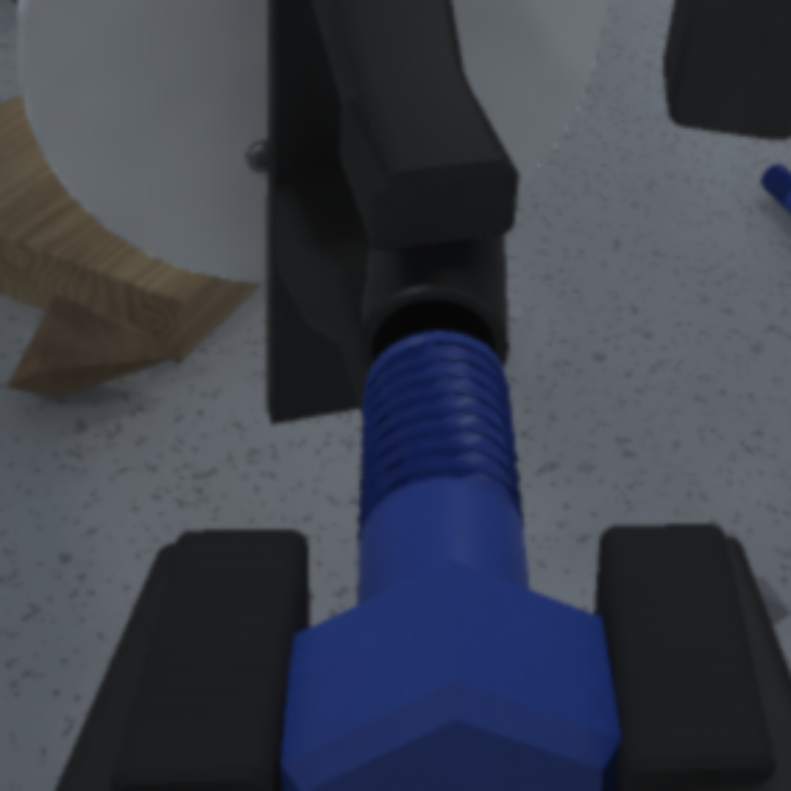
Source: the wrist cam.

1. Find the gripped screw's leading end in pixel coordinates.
[436, 387]
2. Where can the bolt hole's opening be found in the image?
[433, 350]
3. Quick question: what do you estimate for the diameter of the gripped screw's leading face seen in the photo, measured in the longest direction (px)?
142
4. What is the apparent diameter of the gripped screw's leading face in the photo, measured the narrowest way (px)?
113
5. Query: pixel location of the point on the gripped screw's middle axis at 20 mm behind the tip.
[443, 584]
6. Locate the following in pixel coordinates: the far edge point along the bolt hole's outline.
[431, 400]
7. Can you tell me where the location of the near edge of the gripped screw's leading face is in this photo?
[438, 329]
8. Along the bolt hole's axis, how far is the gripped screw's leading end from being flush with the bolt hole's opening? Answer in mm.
22 mm
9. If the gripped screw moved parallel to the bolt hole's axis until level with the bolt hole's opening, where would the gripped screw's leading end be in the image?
[443, 233]
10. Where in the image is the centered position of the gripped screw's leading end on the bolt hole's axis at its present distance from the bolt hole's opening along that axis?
[425, 517]
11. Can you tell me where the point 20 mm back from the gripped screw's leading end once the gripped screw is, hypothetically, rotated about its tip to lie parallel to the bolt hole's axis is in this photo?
[427, 585]
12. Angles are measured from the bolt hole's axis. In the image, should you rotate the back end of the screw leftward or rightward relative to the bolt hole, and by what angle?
Leftward, 3°
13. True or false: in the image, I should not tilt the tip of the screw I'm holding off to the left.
True
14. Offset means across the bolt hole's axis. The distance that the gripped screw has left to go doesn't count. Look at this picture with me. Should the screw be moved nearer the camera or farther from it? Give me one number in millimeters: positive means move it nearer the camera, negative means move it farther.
-14 mm
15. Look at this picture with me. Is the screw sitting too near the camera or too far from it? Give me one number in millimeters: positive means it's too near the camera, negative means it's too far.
+14 mm
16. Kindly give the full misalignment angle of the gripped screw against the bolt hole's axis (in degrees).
3
